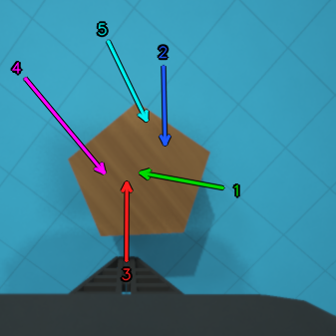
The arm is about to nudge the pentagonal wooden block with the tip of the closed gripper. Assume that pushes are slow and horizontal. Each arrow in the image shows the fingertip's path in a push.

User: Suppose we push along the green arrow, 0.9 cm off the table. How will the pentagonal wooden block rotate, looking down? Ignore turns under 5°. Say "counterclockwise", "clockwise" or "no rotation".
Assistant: no rotation
